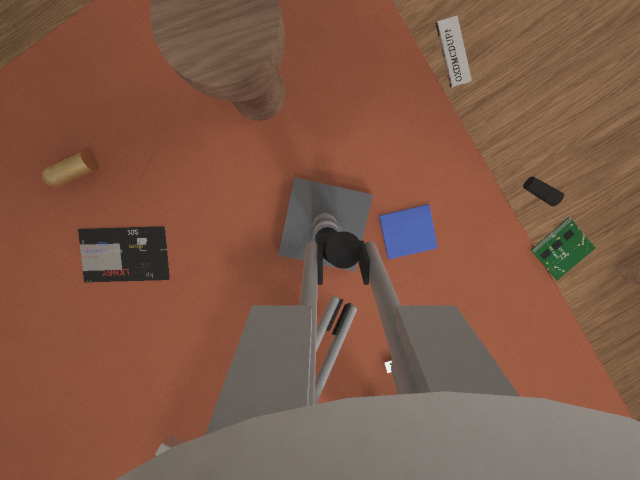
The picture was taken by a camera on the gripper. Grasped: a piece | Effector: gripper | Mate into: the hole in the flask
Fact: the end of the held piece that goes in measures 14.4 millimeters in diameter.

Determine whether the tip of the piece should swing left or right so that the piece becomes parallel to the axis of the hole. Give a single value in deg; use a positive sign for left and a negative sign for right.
-10

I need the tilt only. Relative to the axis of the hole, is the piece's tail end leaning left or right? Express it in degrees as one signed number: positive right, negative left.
10

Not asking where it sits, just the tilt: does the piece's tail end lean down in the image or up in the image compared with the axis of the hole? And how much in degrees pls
Up, 4°

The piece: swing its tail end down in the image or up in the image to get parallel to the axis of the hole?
Down

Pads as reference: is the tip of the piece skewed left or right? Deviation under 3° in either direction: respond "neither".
Left
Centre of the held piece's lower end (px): [328, 245]
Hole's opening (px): [327, 239]
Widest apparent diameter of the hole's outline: 25 px
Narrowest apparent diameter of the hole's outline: 25 px
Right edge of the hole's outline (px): [339, 239]
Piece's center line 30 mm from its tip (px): [342, 249]
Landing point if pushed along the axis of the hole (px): [327, 237]
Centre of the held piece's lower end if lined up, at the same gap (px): [328, 248]
